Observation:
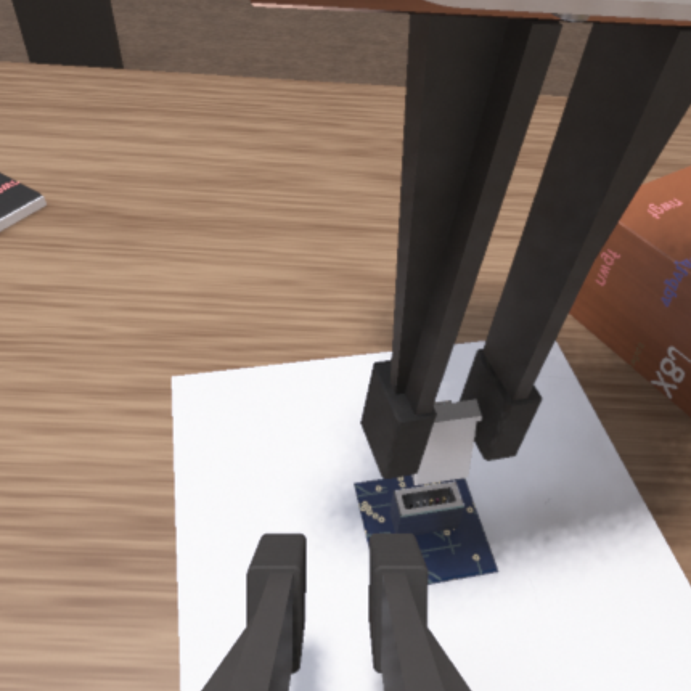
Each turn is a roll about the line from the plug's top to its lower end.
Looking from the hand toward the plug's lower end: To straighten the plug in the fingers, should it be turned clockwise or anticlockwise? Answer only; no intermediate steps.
Anticlockwise
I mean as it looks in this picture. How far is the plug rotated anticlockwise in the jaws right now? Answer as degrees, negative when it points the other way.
-9
